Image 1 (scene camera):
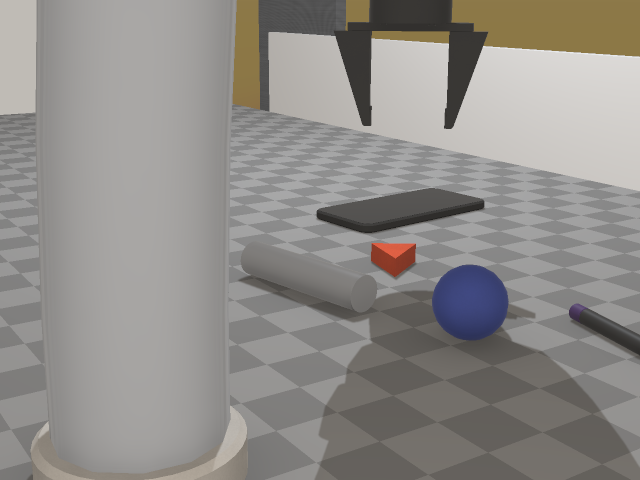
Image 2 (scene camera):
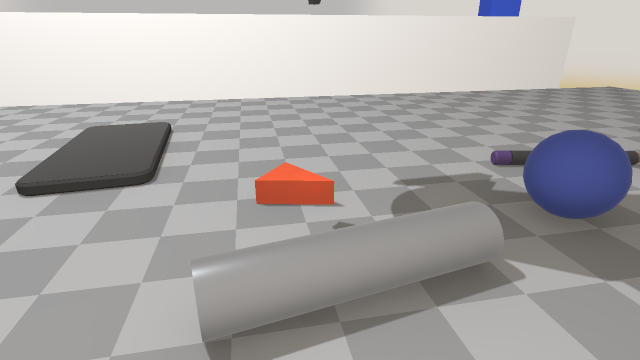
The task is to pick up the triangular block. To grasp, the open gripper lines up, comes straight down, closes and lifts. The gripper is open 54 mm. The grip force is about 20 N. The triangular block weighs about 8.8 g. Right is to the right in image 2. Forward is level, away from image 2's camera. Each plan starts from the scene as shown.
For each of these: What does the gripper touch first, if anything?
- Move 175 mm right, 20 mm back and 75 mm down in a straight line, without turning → The ball
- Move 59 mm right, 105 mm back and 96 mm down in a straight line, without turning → The steel rod
